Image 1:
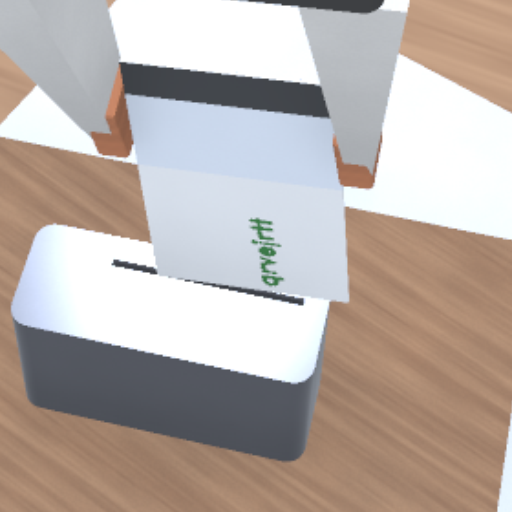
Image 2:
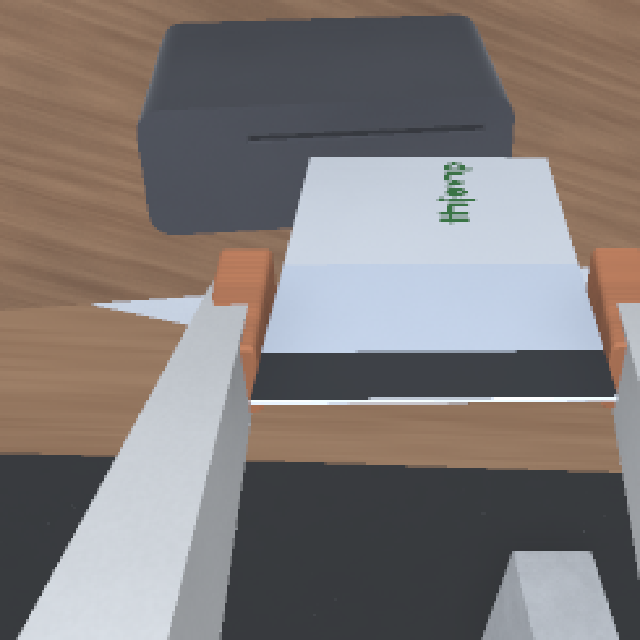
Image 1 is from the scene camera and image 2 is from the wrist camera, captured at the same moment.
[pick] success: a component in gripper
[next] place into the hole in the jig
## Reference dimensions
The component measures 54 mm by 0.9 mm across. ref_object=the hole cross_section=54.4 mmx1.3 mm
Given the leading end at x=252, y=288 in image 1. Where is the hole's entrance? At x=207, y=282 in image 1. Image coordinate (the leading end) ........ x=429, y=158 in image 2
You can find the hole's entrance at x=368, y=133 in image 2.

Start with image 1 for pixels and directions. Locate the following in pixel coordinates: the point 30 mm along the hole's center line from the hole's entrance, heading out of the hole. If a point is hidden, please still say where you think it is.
x=208, y=225
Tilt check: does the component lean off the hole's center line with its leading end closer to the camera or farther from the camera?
Closer
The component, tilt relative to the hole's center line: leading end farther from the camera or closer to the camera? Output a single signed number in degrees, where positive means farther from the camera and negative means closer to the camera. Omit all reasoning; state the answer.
-7.1
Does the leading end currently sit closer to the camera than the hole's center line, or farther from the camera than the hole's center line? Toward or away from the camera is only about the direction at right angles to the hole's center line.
Closer
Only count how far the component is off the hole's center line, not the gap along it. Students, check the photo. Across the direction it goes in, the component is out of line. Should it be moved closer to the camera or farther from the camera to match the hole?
Farther
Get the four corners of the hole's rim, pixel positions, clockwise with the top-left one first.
x=118, y=261, x=299, y=299, x=298, y=303, x=117, y=265
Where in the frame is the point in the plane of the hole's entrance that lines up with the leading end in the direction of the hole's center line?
x=251, y=301
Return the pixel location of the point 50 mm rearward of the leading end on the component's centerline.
x=238, y=170
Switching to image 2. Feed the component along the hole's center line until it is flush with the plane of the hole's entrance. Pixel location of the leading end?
x=425, y=142
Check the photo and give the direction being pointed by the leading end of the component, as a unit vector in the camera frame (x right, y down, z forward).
[-0.05, -0.39, 0.92]
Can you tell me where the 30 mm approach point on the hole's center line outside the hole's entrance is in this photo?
x=378, y=203
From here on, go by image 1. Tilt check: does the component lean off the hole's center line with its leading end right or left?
Right
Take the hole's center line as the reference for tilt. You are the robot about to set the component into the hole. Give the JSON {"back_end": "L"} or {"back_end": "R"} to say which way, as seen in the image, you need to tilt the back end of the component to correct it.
{"back_end": "R"}
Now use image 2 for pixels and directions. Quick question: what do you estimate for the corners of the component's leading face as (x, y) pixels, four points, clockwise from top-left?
x=316, y=156, x=540, y=157, x=540, y=160, x=316, y=160
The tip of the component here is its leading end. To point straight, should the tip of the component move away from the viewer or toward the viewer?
toward
